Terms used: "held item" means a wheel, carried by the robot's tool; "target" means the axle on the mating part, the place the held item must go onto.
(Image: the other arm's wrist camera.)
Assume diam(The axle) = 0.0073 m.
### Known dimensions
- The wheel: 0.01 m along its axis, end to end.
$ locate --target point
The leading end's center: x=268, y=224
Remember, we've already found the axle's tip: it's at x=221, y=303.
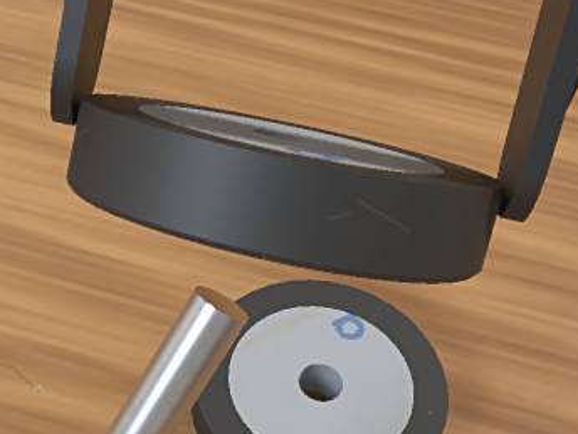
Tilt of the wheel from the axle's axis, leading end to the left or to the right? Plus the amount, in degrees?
19° right
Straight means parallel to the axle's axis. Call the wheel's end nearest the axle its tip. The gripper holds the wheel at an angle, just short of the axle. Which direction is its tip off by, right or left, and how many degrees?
Right, 19 degrees
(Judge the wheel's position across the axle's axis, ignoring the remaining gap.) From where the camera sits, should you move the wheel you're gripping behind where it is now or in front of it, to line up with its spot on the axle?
In front
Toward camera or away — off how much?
3 mm away from the camera.
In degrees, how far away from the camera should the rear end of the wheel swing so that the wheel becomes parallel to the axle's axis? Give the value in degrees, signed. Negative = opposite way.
-2
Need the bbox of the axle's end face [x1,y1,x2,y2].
[195, 285, 248, 321]
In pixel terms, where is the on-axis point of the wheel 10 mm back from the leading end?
x=287, y=141
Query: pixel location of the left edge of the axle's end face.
x=195, y=287
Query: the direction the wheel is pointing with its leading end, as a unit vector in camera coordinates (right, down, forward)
[-0.19, 0.95, 0.23]
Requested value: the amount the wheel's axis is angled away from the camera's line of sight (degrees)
81
